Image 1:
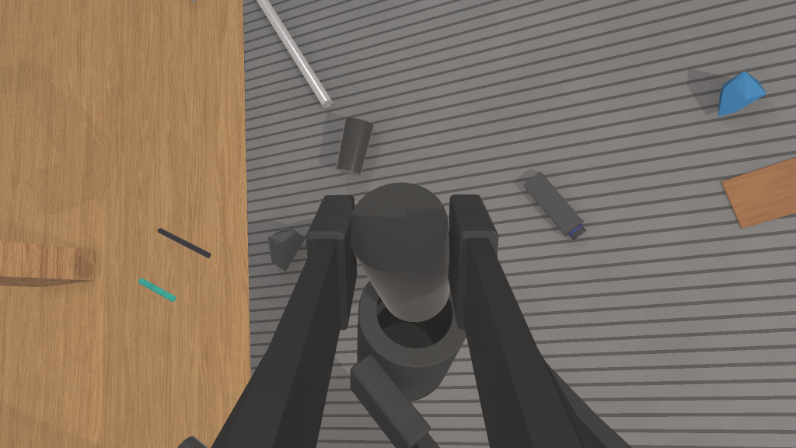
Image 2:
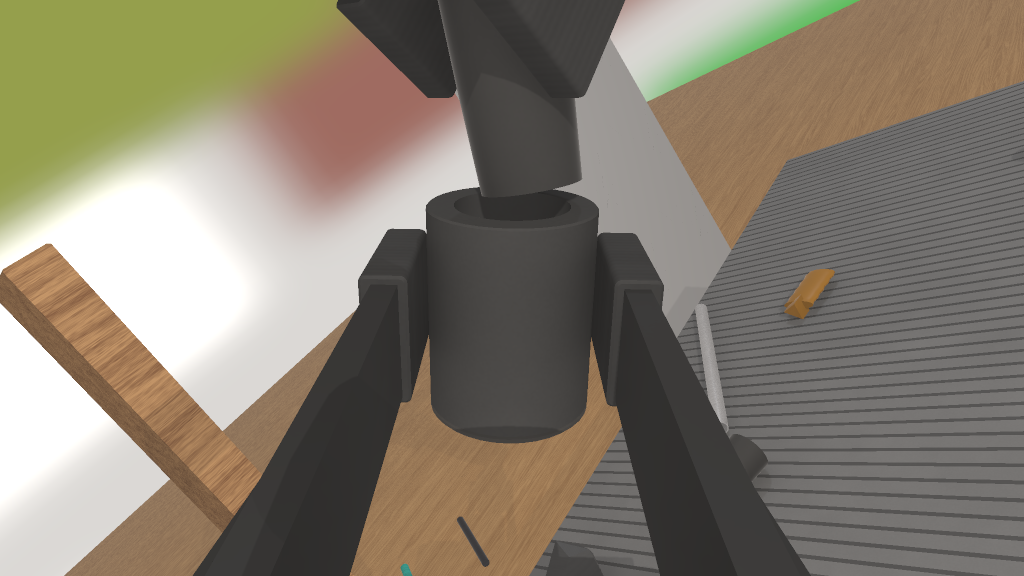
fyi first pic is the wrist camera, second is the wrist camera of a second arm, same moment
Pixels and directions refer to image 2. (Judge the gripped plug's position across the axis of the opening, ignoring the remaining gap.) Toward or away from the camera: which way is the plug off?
Away from the camera

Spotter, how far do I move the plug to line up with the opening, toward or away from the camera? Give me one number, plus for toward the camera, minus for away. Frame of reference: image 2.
+4.8 mm

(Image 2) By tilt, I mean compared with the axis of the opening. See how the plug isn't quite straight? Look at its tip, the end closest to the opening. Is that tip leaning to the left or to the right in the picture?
Right

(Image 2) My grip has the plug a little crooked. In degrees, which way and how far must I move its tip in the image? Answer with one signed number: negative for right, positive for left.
10.7°

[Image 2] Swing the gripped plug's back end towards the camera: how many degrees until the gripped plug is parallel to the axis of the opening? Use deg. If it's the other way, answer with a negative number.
5.6

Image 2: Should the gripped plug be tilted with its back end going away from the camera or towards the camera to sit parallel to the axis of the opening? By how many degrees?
5.6° towards

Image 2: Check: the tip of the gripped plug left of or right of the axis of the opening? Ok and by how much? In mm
3.9 mm right

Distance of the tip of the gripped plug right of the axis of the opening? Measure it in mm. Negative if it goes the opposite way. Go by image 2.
3.9
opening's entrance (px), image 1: (414, 311)
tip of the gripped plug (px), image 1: (415, 289)
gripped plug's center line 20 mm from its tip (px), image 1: (408, 263)
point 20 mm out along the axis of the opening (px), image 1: (421, 285)
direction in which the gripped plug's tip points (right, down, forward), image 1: [0.13, 0.47, 0.87]
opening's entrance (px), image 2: (512, 204)
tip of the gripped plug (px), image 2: (531, 186)
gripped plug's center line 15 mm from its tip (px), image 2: (520, 114)
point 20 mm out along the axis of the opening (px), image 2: (514, 105)
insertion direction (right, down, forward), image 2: [-0.02, 0.93, 0.36]
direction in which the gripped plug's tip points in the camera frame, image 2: [0.17, 0.95, 0.26]
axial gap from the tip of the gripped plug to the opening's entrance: 2.9 mm
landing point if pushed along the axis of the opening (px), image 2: (531, 199)
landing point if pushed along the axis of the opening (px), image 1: (414, 292)

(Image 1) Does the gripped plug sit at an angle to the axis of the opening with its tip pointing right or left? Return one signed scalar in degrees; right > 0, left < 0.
10.9

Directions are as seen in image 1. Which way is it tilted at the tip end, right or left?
right
